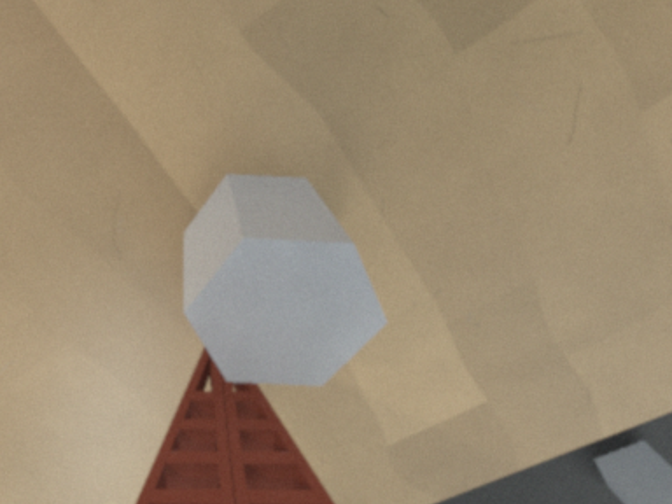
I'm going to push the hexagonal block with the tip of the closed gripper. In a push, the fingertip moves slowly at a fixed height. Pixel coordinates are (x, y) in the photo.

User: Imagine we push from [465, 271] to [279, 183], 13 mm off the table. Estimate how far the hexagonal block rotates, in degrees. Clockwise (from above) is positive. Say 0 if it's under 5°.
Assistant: -32
